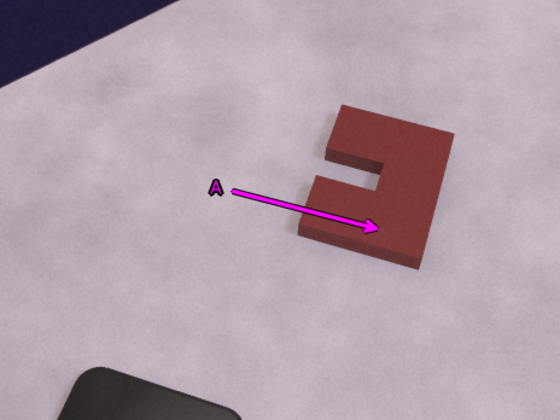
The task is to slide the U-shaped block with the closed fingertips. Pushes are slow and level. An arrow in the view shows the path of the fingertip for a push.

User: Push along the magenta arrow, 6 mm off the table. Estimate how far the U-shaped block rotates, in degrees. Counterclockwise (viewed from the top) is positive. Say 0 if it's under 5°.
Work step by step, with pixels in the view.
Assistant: The push goes from [233, 191] to [375, 228].
In the view, it goes mostly right.
The center of mass is at [382, 184].
The push's line passes below the center of mass.
Pushing right, below the center of mass, turns it counterclockwise.
Answer: 35
